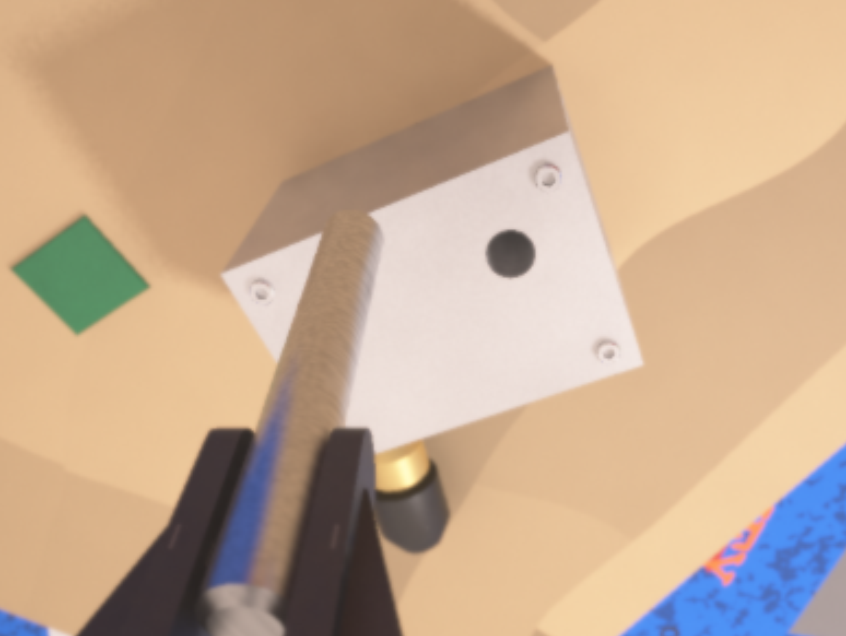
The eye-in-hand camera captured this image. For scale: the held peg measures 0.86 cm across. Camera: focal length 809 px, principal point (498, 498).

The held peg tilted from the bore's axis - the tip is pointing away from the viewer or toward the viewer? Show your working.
Tip at (354, 234)
50 mm back along its center line: (289, 470)
If it were straight, that would be at (280, 432)
The difference has a component of 38.3 px away from the viewer
At about 8.38 px/mm, that's 38.3 / 8.38 = 4.6 mm
Its rear end leans asin(4.6 / 50) = 5° that way, so its tip points toward the viewer
So: Toward
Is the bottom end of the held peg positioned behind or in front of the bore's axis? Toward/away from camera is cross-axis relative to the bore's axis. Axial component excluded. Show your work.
Tip at (354, 234), bore at (510, 254)
Gap along the axis ≈ 25.8 mm
Pushed straight in, it lands at (376, 177)
Its miss has a component of 50.5 px toward the viewer
Scale that way ≈ 5.76 px/mm
Offset = 50.5 / 5.76 = 8.8 mm
So: In front
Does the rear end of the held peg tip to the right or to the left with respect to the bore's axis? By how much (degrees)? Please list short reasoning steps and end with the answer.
Tip at (354, 234)
50 mm back along its center line: (289, 470)
If it were straight, that would be at (280, 432)
The difference has a component of 10.4 px to the right
At about 10.69 px/mm, that's 10.4 / 10.69 = 1.0 mm
Its rear end leans asin(1.0 / 50) = 1° that way, so its tip points to the left
So: 1° right
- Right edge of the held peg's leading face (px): (376, 238)
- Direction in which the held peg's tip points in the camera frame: [0.00, -0.70, 0.72]
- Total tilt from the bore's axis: 5°
